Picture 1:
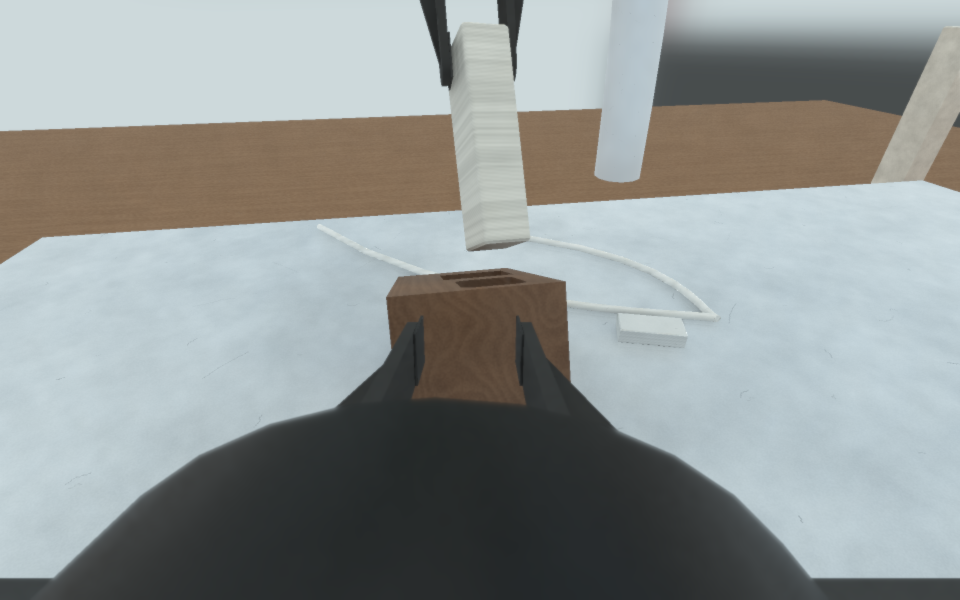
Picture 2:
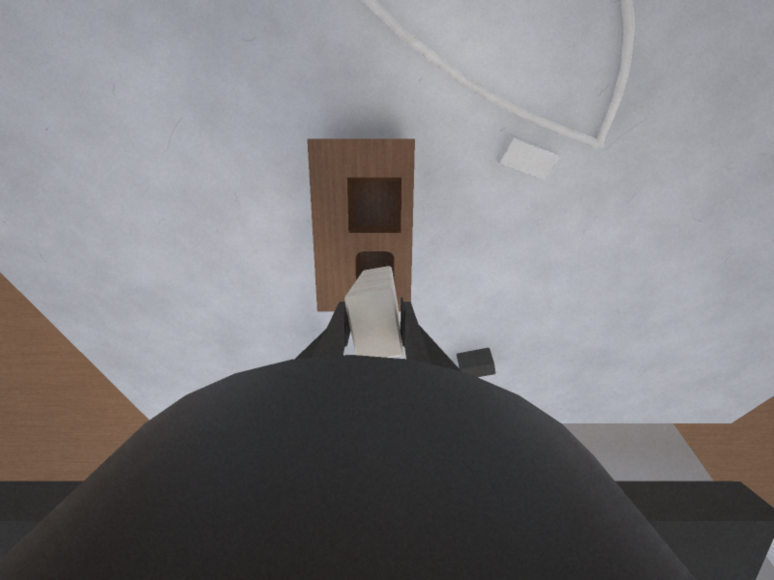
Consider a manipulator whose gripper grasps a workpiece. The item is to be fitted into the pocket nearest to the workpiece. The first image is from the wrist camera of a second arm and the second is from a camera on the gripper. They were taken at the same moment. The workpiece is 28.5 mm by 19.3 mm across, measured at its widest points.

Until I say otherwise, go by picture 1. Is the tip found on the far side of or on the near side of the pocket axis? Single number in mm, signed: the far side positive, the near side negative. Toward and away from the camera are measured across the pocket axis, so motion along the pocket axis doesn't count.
-4.0
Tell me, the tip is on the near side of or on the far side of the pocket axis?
near side
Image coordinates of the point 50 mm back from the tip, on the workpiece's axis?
(483, 124)
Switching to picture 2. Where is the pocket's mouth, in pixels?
(375, 277)
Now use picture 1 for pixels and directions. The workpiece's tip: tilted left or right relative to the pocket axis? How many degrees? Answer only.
right, 2 deg
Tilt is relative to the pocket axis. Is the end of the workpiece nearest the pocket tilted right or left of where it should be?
right
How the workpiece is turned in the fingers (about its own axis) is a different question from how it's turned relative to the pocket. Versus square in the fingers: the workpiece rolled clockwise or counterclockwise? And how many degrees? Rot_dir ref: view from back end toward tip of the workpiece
counterclockwise, 10 deg
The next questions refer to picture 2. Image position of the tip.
(380, 289)
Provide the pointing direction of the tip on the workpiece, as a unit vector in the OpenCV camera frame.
[0.02, -0.16, 0.99]
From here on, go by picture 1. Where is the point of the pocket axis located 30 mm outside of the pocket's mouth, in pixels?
(483, 210)
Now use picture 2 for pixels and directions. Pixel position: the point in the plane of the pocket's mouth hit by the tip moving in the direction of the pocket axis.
(380, 283)
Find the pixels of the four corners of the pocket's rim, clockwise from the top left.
(355, 251), (394, 251), (394, 301), (356, 301)
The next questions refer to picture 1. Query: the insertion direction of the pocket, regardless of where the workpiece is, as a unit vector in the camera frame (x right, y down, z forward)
[0.07, 0.99, 0.13]
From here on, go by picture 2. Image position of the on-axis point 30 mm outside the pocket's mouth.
(373, 289)
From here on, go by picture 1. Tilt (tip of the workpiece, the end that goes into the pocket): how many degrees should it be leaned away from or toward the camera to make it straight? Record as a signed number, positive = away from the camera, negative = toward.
6°
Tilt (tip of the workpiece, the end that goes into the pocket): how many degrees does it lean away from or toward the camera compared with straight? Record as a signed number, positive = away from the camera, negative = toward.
-6°
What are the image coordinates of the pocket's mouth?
(488, 281)
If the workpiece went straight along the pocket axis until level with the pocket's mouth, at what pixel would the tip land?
(499, 282)
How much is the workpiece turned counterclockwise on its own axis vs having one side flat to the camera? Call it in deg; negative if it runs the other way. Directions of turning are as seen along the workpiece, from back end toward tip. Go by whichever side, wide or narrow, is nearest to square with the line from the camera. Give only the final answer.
20
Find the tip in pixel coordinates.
(496, 246)
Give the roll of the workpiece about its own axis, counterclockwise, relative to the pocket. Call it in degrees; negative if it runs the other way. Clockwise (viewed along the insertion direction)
10
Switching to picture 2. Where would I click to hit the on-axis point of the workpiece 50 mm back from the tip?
(377, 306)
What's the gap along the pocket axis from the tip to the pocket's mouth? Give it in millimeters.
14.8 mm
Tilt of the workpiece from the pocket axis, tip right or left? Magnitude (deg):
right, 1 deg
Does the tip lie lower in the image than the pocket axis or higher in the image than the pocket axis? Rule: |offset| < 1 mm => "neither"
lower
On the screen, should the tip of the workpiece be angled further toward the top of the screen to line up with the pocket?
Yes
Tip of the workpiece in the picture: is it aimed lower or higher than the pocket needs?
lower
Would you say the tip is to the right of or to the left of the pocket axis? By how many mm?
right, 3.7 mm
